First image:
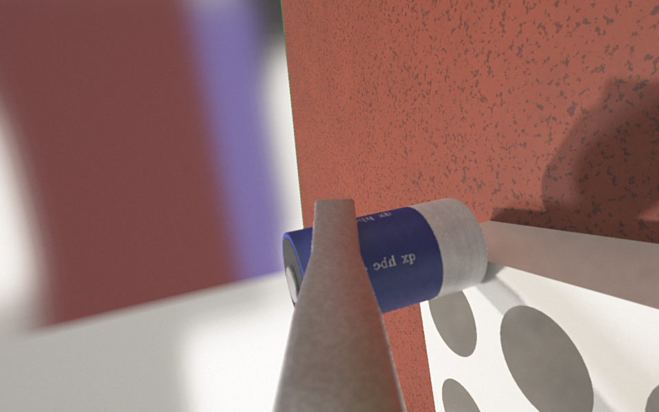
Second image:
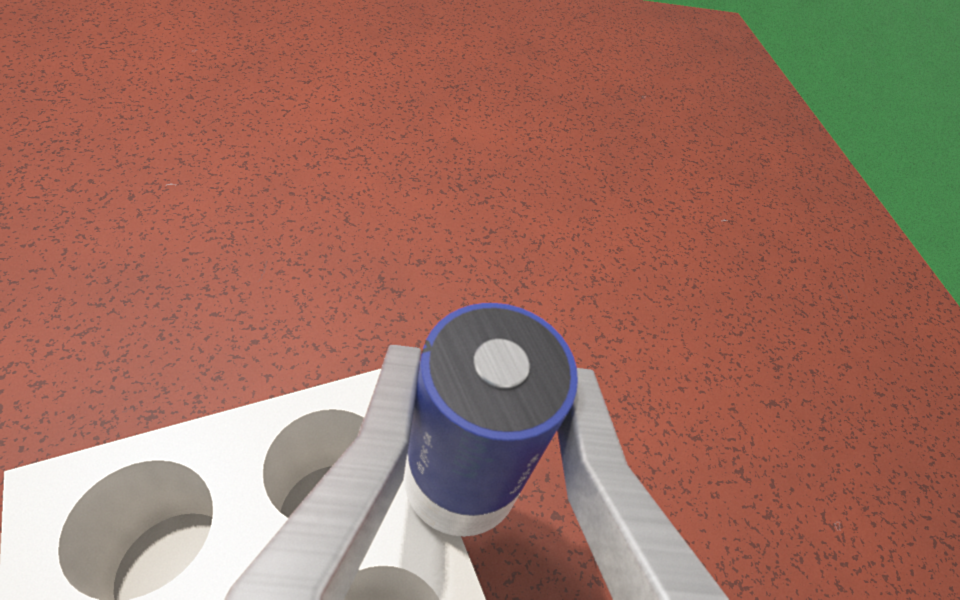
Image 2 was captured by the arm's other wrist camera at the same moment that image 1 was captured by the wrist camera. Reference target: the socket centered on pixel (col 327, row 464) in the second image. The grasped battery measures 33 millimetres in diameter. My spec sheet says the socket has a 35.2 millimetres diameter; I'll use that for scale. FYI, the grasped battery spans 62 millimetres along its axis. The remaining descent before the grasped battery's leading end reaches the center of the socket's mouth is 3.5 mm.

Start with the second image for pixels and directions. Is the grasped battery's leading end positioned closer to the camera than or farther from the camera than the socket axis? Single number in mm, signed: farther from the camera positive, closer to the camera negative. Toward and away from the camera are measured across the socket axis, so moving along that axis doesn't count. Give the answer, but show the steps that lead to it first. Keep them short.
The second image: leading end at x=461, y=476, socket at x=327, y=464
The first image: leading end at x=457, y=242, socket at x=449, y=313
Let g be the gap along the axis, d the offset away from the second image's camera, and s the offset to the right in the second image
s ≈ 38.3 mm
In the second image it looks -10.3 mm out along the axis: 0.4 g + 0.88 d - 0.24 s = -10.3
In the first image it looks -11.3 mm out along the axis: 0.89 g + 0.3 d - 0.35 s = -11.3
Solving: g = 3.3 mm, d = -2.8 mm
Final answer: -2.8
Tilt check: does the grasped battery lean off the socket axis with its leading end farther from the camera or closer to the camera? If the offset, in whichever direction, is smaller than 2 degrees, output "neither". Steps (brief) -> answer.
Leading end at x=461, y=476
50 mm back along its center line: x=491, y=391
If it were straight, that would be at x=490, y=387
The difference has a component of 3.5 px closer to the camera
At about 3.93 px/mm, that's 3.5 / 3.93 = 0.9 mm
Its back end leans asin(0.9 / 50) = 1° that way, so its leading end points farther from the camera
Final answer: neither
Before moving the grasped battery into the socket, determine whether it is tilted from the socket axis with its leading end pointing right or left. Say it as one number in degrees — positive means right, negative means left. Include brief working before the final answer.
Leading end at x=461, y=476
50 mm back along its center line: x=491, y=391
If it were straight, that would be at x=490, y=387
The difference has a component of 1.3 px right
At about 4.47 px/mm, that's 1.3 / 4.47 = 0.3 mm
Its back end leans asin(0.3 / 50) = 0° that way
Final answer: 0
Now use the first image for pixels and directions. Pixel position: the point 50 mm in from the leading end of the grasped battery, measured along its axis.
x=327, y=275
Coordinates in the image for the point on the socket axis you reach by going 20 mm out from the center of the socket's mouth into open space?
x=406, y=326
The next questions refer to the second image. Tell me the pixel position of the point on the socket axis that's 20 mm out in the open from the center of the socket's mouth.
x=324, y=432
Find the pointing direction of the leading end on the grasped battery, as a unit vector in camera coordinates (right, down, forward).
[-0.17, 0.62, 0.77]
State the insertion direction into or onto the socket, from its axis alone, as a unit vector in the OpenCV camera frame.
[-0.16, 0.63, 0.76]
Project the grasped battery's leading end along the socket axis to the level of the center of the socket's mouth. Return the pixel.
x=460, y=481
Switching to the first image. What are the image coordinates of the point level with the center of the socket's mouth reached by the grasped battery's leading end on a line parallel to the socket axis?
x=465, y=240
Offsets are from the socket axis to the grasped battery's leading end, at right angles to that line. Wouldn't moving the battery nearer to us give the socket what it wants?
No
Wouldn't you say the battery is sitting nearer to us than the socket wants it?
Yes
